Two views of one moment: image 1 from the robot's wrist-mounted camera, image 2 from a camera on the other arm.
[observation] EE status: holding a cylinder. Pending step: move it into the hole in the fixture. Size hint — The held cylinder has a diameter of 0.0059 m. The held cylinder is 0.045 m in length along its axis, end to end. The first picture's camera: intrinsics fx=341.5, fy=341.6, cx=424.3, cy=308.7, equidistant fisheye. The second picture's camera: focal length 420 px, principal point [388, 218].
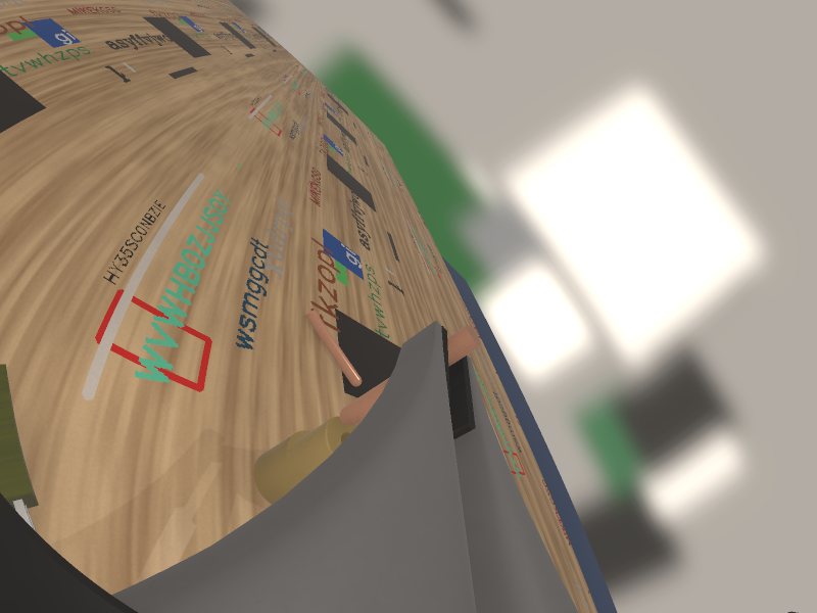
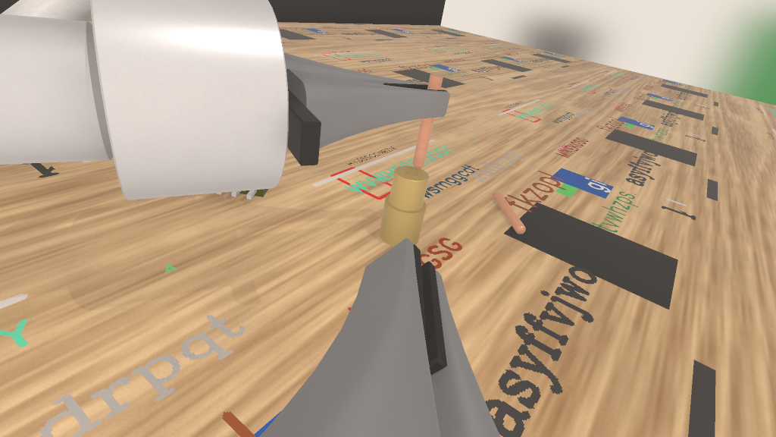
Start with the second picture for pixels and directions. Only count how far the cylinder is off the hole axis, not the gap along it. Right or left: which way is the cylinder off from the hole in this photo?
It's off to the right.

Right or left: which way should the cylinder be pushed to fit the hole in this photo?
It should be pushed to the left.

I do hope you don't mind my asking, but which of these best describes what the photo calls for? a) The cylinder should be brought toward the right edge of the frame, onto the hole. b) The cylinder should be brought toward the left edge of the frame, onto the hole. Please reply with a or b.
b

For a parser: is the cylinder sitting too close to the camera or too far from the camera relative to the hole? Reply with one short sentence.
It is too far from the camera.
